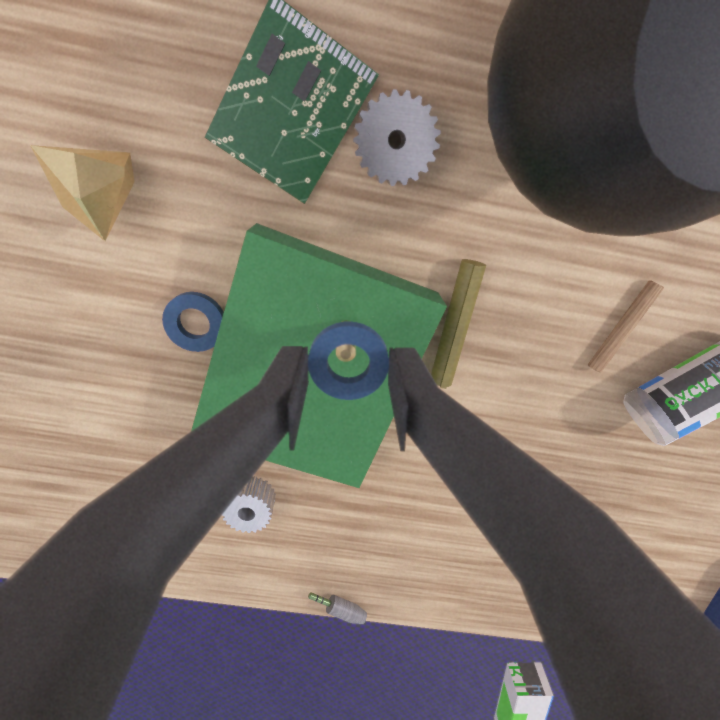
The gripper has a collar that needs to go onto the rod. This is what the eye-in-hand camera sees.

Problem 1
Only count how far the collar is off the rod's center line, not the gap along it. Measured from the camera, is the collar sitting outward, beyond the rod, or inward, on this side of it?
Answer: Inward
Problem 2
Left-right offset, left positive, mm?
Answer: -1 mm
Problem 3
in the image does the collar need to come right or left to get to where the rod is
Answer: left
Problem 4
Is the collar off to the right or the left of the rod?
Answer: It's off to the right.
